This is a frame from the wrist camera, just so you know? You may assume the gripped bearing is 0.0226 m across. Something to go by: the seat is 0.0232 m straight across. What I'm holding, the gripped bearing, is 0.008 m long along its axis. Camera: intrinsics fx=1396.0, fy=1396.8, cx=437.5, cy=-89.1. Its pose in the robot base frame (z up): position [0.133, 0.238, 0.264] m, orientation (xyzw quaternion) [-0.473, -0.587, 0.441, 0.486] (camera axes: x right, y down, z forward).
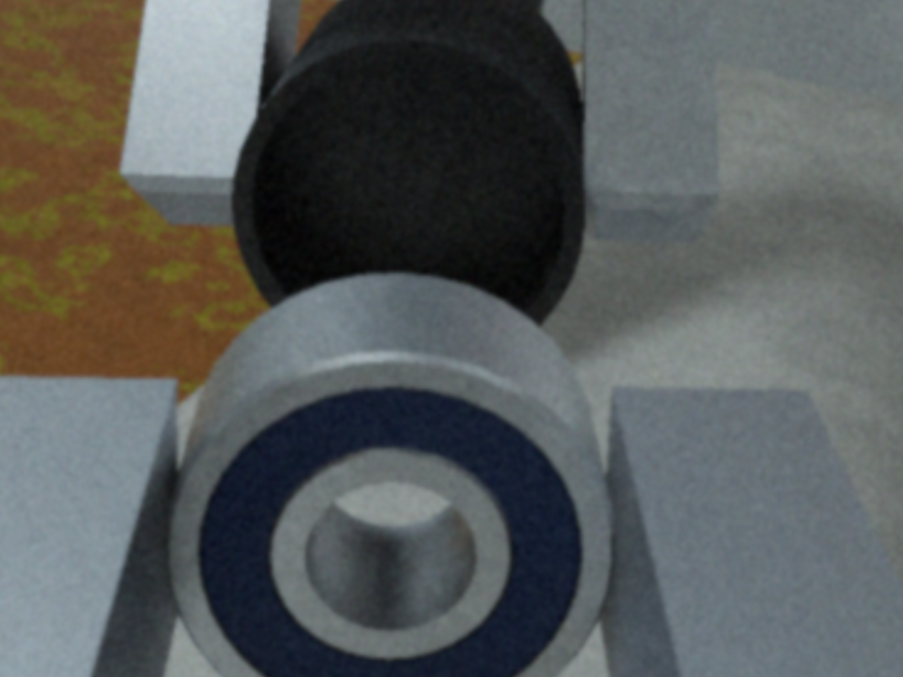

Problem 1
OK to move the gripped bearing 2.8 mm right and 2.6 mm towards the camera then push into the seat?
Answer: No. That move goes the wrong way. Tilt the gripped bearing's back end 7° left, pivoting on its leading end. Move the gripped bearing 2.8 mm left and 2.6 mm towards the camera. Then slide it straight in.
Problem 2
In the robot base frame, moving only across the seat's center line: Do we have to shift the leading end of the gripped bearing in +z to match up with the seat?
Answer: Yes
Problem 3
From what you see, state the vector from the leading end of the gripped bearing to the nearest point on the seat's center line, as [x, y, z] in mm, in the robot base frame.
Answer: [0.2, -2.6, 2.8]
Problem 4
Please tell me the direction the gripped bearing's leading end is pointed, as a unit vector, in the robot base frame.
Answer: [-0.99, -0.11, 0.10]
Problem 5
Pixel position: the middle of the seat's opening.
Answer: [406, 212]
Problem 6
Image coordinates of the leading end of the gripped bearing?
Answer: [393, 458]
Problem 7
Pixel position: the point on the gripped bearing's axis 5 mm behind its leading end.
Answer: [391, 518]
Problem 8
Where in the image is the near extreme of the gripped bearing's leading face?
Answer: [438, 278]
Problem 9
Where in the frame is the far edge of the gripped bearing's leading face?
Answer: [350, 627]
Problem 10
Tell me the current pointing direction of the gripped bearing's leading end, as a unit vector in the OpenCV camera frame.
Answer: [-0.02, -0.24, 0.97]
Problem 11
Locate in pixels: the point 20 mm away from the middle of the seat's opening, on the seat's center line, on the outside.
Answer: [369, 346]
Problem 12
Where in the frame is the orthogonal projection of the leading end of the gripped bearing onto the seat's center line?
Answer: [353, 405]
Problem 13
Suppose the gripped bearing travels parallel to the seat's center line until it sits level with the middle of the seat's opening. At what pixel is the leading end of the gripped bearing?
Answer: [436, 253]
